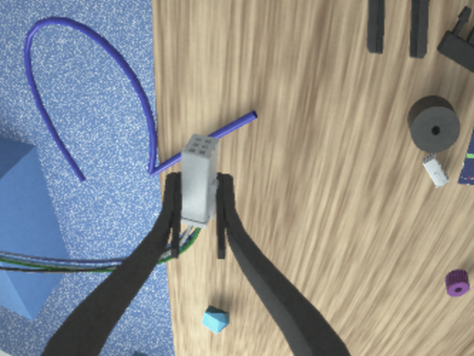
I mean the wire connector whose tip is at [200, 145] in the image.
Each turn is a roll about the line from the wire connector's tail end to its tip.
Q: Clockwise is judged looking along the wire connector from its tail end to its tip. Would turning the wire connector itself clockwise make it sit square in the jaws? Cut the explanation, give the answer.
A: yes
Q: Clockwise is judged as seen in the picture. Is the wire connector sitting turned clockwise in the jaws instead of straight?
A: yes
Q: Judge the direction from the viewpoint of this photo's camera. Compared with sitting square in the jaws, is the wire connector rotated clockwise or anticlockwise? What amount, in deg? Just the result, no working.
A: clockwise, 17.2 degrees
